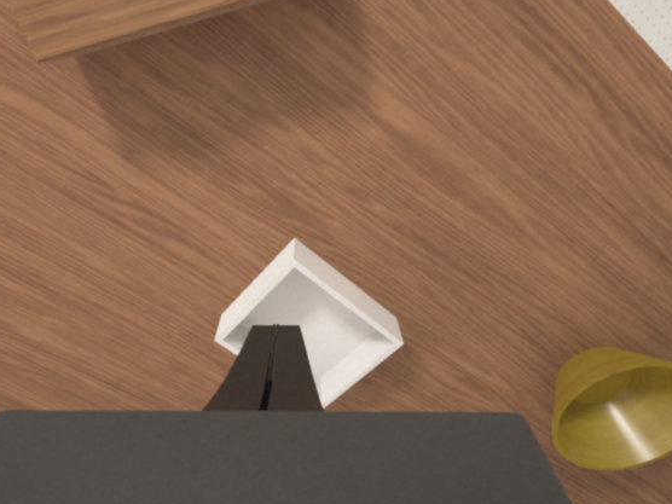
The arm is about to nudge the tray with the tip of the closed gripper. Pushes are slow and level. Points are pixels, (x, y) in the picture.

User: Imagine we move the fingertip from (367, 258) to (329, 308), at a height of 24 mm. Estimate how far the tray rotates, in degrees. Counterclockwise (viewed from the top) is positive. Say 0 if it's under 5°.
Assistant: 0
